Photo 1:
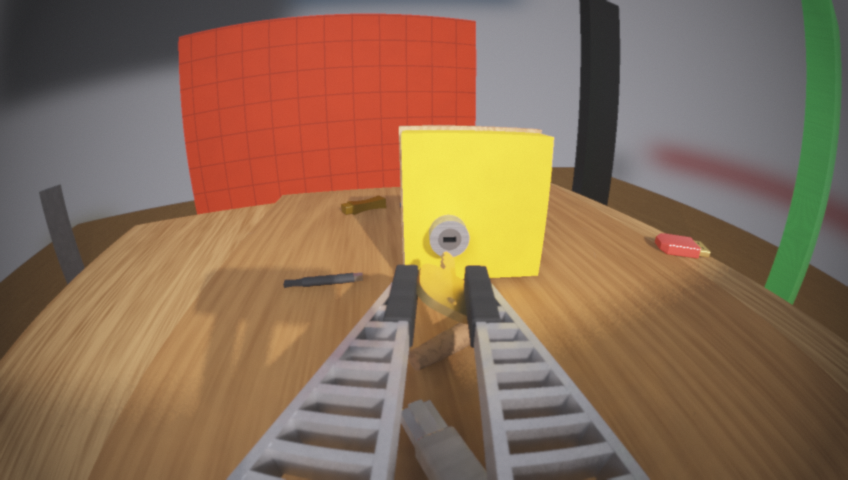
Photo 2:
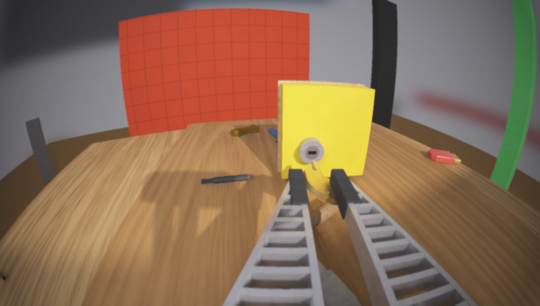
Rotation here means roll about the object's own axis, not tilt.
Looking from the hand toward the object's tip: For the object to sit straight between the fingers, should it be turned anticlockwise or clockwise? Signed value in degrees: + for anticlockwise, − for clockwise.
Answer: 30
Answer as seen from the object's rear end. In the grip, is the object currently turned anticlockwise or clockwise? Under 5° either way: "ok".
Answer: Clockwise
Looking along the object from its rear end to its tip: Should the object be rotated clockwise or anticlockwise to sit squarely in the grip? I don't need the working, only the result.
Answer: Anticlockwise
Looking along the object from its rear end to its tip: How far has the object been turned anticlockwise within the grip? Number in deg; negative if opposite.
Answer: -30
